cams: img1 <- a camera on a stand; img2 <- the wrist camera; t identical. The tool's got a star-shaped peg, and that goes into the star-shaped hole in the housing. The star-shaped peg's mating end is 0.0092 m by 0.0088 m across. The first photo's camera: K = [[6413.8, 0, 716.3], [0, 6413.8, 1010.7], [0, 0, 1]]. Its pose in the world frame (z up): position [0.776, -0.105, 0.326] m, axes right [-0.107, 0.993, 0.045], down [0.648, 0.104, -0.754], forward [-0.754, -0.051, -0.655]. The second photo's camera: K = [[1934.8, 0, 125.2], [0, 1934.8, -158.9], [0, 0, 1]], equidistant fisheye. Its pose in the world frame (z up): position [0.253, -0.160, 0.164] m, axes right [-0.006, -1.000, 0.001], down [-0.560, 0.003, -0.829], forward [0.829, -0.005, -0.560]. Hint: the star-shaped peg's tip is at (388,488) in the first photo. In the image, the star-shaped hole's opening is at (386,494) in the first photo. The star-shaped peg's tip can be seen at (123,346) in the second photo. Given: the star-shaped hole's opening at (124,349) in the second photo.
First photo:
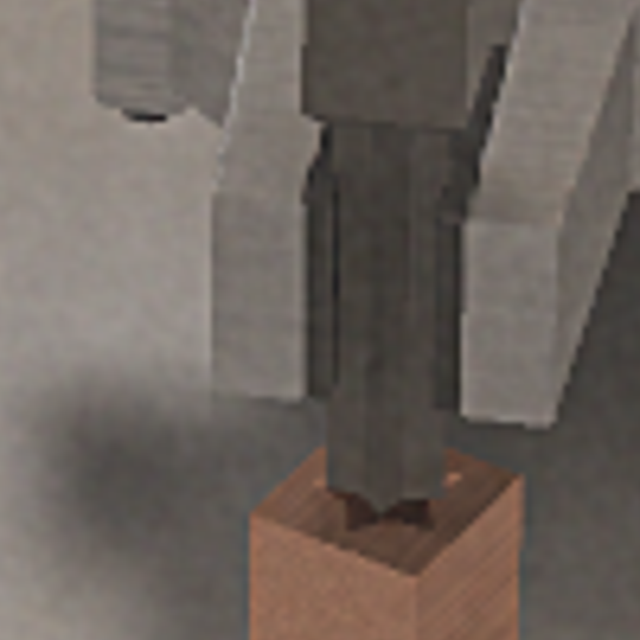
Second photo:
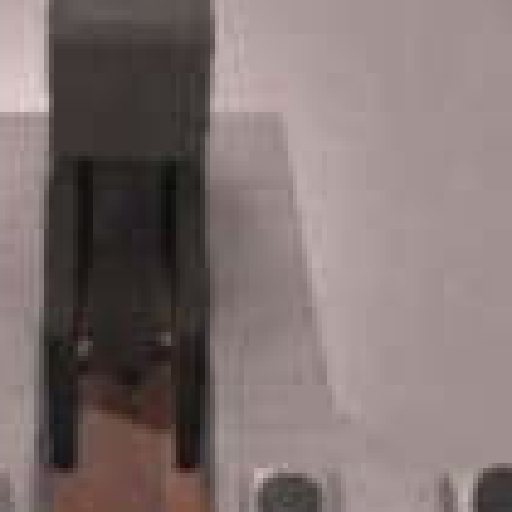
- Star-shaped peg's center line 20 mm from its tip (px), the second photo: (125,215)
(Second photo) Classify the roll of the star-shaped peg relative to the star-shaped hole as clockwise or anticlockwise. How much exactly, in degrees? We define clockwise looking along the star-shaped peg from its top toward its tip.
Anticlockwise, 23°
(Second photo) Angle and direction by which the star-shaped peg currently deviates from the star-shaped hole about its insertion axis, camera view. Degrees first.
23° counterclockwise
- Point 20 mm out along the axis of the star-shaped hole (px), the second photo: (124,200)
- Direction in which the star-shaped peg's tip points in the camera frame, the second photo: [-0.01, 0.76, 0.65]
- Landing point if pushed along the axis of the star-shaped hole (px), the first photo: (387,493)
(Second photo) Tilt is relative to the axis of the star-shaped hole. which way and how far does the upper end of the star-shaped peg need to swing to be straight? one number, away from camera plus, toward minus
+6°
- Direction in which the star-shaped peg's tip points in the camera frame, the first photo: [-0.05, 0.82, 0.57]
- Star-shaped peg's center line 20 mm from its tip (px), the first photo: (392,261)
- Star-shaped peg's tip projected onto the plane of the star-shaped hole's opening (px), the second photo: (123,350)
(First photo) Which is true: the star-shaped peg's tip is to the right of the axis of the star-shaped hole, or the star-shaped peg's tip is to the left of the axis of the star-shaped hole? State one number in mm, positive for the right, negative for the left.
0
